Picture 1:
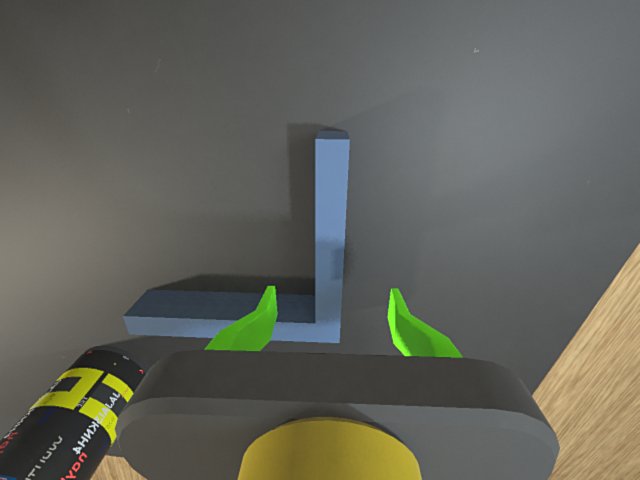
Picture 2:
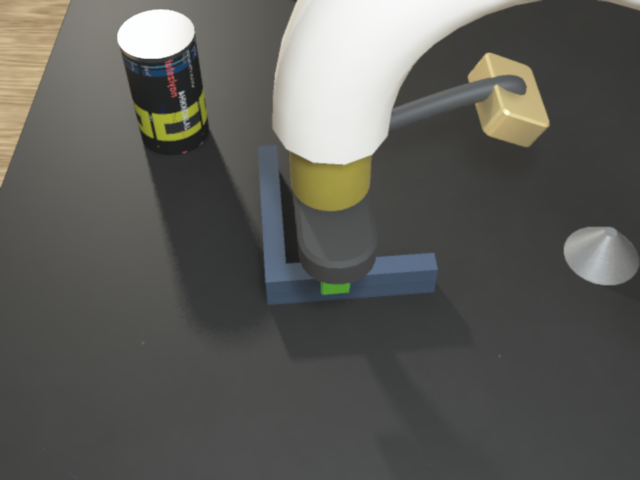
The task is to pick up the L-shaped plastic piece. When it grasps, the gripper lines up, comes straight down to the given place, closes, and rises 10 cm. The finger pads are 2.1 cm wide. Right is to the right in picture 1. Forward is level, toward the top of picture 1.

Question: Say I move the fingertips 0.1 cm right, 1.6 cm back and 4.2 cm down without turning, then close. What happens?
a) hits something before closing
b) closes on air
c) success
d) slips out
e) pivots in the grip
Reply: c

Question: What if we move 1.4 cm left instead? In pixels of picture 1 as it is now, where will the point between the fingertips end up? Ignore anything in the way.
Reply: [308, 301]

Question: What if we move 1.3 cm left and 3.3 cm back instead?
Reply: [311, 344]
